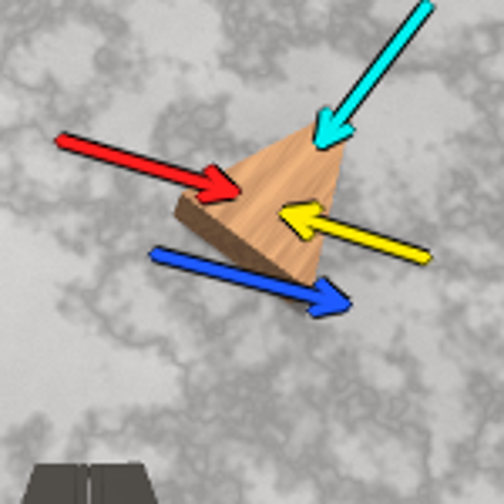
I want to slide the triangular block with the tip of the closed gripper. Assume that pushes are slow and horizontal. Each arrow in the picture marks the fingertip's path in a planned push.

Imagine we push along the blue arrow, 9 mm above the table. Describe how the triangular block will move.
It slides, and turns counterclockwise by about 20° (seen from above).
